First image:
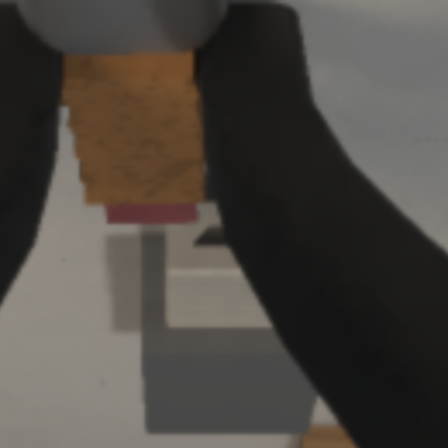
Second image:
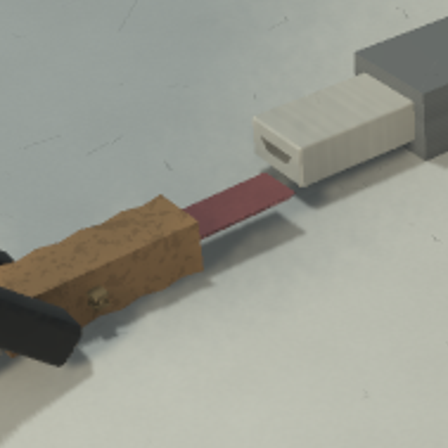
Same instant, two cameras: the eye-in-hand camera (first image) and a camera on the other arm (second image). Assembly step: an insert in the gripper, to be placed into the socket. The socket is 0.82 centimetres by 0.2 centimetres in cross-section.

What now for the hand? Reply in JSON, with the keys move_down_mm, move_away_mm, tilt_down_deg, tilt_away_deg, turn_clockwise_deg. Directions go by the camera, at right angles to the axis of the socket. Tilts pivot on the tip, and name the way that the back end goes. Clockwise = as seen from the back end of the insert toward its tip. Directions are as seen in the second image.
{"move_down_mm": -5.1, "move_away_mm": 5.8, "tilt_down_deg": -2, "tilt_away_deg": 1, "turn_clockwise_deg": 0}
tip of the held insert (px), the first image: (152, 214)
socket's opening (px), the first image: (238, 235)
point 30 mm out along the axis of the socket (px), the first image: (247, 136)
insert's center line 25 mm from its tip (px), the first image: (140, 125)
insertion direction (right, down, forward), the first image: [0.02, 0.35, 0.94]
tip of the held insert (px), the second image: (280, 187)
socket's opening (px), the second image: (276, 152)
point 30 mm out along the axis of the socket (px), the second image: (100, 223)
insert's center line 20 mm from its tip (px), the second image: (165, 239)
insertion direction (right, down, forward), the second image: [0.77, -0.27, 0.57]
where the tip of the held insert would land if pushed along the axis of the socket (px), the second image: (305, 176)
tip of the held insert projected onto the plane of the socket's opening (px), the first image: (153, 227)
